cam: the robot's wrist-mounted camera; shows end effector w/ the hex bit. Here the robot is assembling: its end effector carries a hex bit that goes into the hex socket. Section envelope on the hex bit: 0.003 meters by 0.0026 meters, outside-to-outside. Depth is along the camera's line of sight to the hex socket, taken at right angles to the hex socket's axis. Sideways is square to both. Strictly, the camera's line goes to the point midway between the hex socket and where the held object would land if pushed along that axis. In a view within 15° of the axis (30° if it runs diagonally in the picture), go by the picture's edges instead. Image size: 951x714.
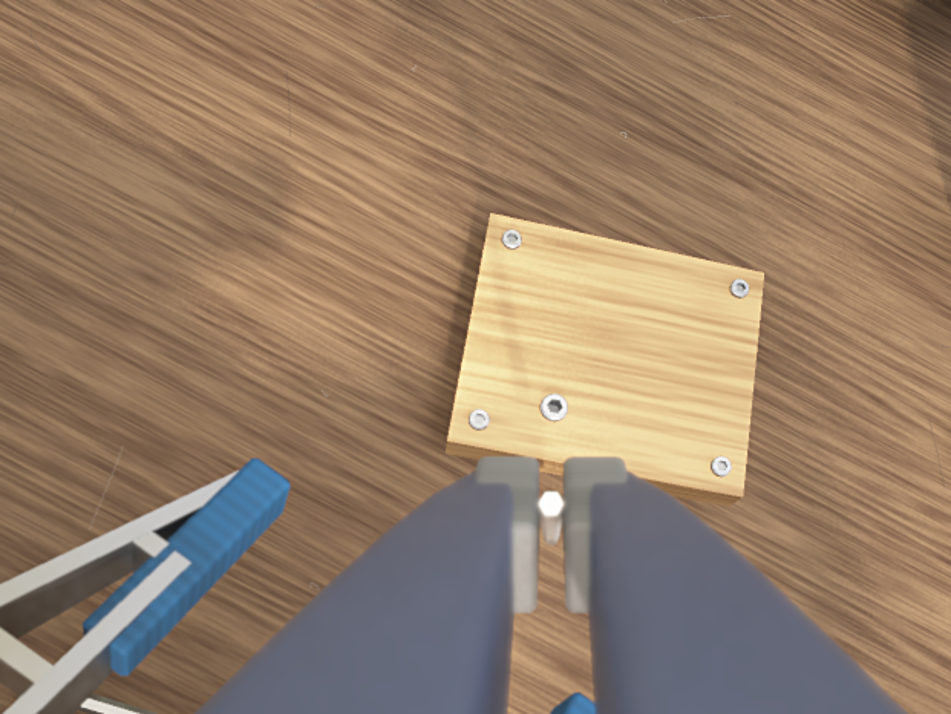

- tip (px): (551,538)
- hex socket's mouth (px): (554,406)
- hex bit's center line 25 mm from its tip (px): (551,530)
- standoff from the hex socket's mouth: 3 mm
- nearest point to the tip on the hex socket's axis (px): (556,401)
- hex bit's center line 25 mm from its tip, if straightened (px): (574,509)
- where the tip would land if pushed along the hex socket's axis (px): (549,540)
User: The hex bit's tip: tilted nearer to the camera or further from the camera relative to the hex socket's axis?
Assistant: further
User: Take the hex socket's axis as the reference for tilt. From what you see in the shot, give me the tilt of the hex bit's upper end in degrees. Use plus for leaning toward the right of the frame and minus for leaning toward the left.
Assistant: -3°
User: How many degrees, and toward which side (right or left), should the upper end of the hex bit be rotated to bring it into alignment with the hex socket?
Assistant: 3° to the right
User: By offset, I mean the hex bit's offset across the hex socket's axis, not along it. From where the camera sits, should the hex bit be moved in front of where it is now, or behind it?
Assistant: behind
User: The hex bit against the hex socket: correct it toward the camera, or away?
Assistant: away
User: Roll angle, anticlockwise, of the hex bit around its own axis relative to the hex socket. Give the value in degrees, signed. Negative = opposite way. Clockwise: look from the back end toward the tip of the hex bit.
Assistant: 9
